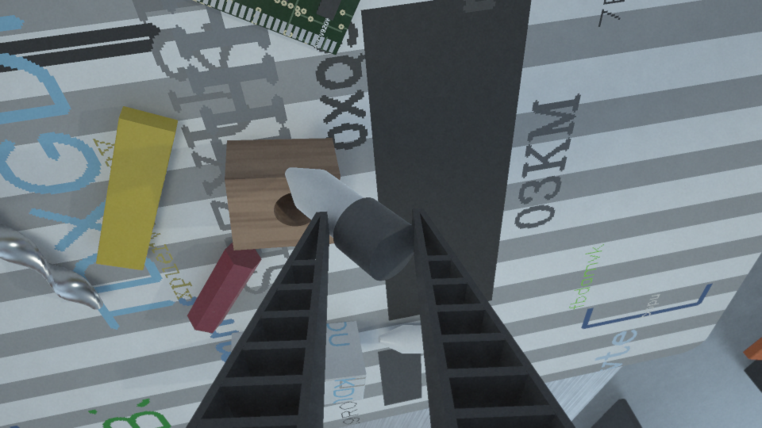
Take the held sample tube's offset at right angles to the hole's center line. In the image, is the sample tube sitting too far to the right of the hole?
No
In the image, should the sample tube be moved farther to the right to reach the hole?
Yes
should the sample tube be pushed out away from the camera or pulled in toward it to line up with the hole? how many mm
pushed out away from the camera, 17.2 mm
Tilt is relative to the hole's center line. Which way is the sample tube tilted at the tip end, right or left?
Left
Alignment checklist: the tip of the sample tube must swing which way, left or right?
right
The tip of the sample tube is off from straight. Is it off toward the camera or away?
away
